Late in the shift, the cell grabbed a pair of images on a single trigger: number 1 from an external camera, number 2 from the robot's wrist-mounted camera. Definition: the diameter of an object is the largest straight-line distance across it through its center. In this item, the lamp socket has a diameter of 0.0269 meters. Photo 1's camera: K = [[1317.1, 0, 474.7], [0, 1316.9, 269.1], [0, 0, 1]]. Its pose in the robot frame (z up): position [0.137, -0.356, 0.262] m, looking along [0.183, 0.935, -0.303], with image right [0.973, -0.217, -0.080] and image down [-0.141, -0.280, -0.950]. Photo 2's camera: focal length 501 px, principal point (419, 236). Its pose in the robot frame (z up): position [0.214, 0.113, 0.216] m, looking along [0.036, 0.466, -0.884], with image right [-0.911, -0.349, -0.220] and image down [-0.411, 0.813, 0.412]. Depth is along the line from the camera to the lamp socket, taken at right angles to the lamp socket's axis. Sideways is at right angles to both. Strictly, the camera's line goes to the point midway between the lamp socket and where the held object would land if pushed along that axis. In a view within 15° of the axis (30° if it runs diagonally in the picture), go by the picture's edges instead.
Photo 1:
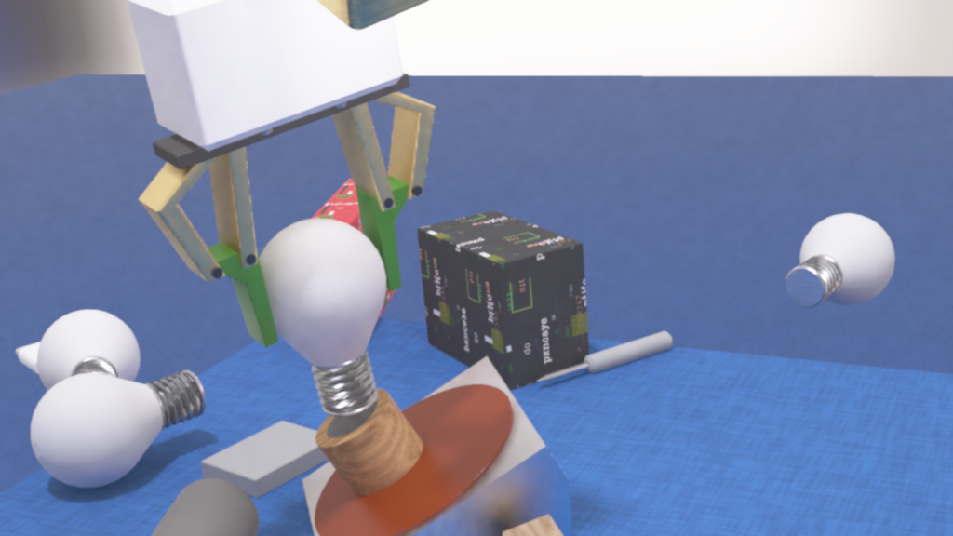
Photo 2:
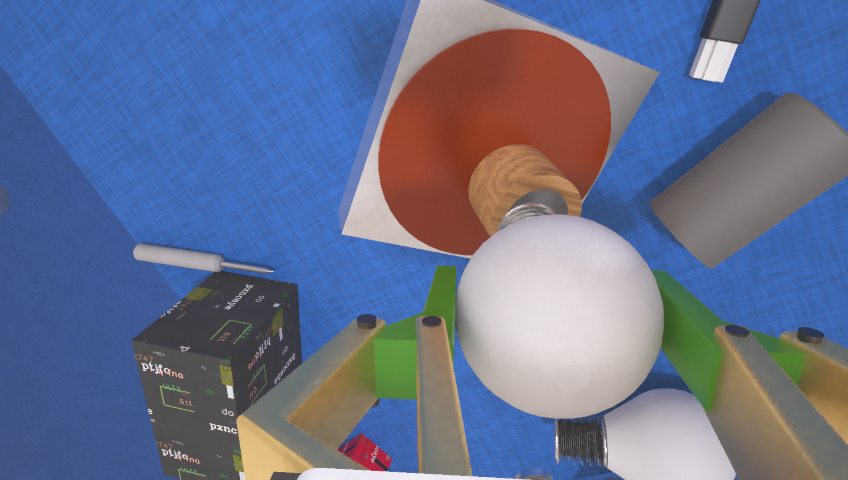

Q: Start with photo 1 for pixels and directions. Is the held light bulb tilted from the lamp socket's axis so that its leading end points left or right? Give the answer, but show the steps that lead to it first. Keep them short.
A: Leading end at (350, 403)
50 mm back along its center line: (325, 303)
If it were straight, that would be at (287, 316)
The difference has a component of 38.3 px right
At about 2.33 px/mm, that's 38.3 / 2.33 = 16.4 mm
Its tail end leans asin(16.4 / 50) = 19° that way, so its leading end points left
Answer: Left

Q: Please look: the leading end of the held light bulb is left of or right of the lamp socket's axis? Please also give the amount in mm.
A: Right, 3.2 mm

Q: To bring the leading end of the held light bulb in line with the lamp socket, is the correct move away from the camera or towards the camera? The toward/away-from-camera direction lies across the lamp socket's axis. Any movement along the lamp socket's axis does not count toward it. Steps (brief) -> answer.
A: Photo 1: leading end at (350, 403), lamp socket at (351, 417)
Photo 2: leading end at (529, 232), lamp socket at (536, 218)
Let g be the gap along the axis, d the offset away from photo 1's camera, and s the offset to the right in photo 1
s ≈ 3.2 mm
In photo 1 it looks 5.4 mm out along the axis: 0.92 g + 0.39 d = 5.4
In photo 2 it looks -5.0 mm across the axis (right is positive): -0.78 d - 0.63 s = -5.0
Solving: g = 4.2 mm, d = 3.8 mm
Answer: Towards
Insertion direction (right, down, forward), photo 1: [0.51, 0.78, 0.35]
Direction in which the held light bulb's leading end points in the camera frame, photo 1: [0.18, 0.90, 0.39]
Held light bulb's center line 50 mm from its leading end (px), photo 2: (549, 297)
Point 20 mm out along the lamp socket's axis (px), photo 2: (558, 247)
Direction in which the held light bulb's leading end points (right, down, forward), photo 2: [0.08, -0.40, 0.91]
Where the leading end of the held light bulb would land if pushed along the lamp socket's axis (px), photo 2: (525, 226)
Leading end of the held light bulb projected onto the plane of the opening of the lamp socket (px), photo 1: (355, 410)

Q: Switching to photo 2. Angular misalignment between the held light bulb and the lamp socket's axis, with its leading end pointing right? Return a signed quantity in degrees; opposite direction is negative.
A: +7

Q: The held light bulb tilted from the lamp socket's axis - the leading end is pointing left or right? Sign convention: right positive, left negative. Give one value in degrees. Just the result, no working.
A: +7
